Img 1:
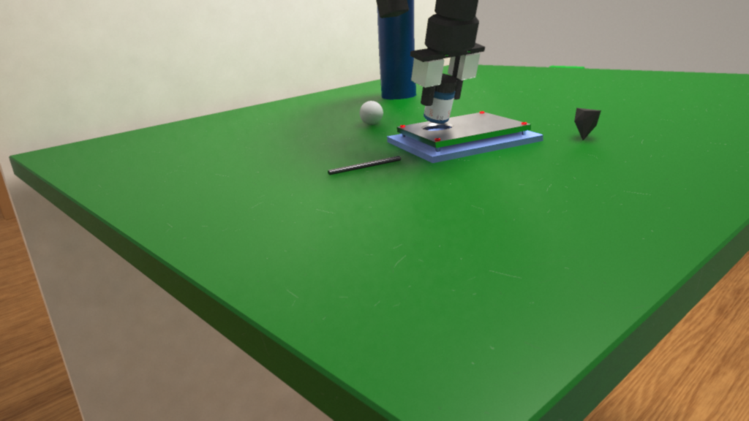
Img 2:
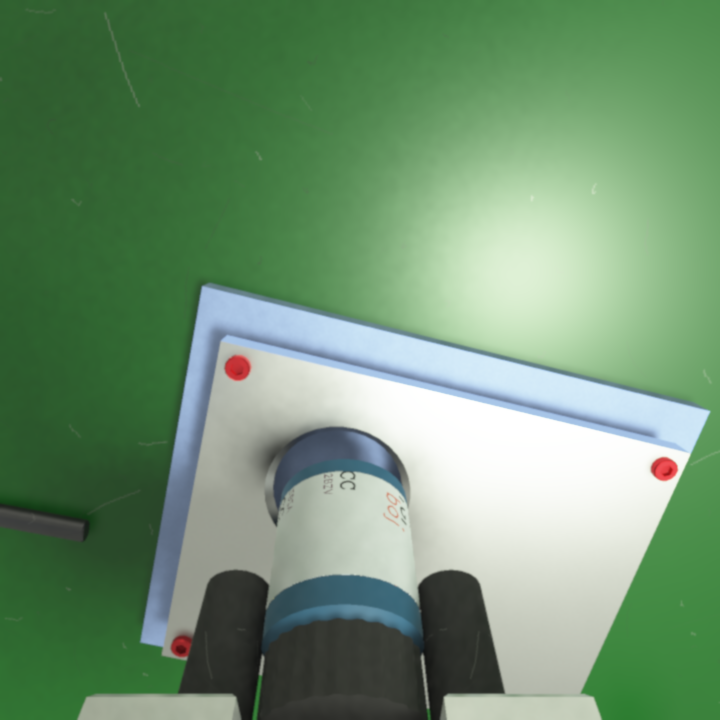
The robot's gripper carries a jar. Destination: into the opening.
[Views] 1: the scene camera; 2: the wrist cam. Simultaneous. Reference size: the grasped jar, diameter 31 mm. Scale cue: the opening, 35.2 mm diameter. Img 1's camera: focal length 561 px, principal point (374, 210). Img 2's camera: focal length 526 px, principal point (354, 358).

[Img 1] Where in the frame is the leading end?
(435, 118)
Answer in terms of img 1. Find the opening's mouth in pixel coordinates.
(437, 126)
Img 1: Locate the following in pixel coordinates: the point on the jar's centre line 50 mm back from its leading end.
(444, 79)
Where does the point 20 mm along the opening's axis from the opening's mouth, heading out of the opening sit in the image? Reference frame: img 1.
(436, 110)
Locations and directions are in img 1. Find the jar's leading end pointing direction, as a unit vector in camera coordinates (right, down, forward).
[-0.13, 0.81, 0.57]
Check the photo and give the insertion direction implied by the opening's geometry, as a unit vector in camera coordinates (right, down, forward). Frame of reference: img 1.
[0.08, 0.93, 0.35]
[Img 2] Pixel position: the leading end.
(343, 497)
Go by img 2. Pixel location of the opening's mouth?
(337, 494)
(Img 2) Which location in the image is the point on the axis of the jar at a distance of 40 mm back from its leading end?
(342, 664)
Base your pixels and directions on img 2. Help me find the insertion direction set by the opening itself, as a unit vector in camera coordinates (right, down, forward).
[0.00, -0.27, 0.96]
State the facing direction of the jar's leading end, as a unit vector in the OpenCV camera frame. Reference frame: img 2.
[-0.01, -0.56, 0.83]
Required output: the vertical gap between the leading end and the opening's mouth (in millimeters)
8.8 mm
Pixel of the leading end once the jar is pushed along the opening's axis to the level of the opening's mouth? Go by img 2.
(344, 480)
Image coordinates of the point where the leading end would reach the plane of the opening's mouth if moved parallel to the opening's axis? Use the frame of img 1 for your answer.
(436, 125)
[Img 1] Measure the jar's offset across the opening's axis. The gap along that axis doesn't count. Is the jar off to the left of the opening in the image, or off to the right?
It's off to the left.
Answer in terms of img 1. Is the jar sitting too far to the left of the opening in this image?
Yes
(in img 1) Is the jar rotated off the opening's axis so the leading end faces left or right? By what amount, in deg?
Left, 13 deg
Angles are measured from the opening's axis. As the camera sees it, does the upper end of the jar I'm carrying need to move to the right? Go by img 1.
No
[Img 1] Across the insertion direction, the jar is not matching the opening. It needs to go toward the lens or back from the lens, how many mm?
Toward the lens, 4.3 mm.
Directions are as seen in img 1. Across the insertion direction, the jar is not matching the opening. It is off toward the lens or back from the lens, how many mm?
Back from the lens, 4.3 mm.
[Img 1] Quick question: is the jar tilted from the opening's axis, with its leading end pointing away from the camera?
Yes
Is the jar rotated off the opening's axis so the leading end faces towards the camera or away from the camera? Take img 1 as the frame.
Away
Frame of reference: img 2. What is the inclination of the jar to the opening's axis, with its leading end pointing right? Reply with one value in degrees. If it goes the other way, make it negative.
-2
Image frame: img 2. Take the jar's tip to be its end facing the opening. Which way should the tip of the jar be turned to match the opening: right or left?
Right
